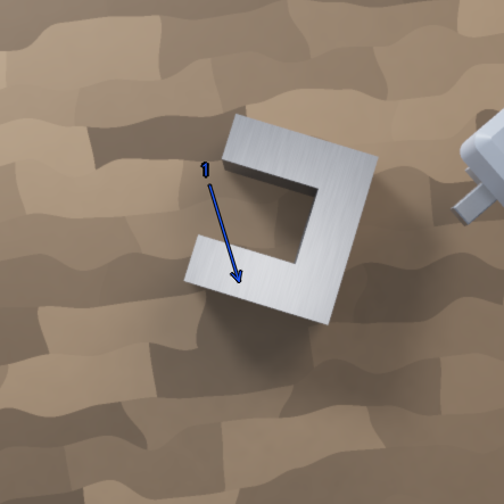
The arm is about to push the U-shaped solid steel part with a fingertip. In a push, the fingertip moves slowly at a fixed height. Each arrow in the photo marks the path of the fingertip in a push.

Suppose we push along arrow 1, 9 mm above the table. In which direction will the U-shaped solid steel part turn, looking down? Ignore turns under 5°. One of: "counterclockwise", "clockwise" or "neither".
counterclockwise

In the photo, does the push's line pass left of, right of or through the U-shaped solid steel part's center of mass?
Left of it

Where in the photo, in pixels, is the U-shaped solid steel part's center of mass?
[290, 224]

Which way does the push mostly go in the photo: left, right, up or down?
down

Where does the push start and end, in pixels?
From [209, 185] to [238, 281]
